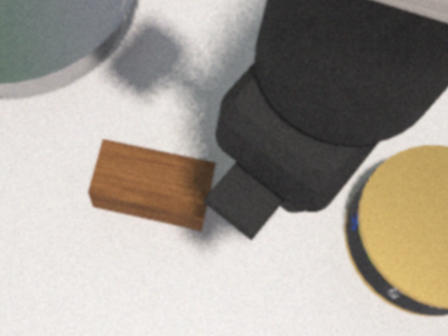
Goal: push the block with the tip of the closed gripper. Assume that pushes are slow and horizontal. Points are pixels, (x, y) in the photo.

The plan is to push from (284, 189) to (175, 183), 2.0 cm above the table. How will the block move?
It slides along with almost no turn.
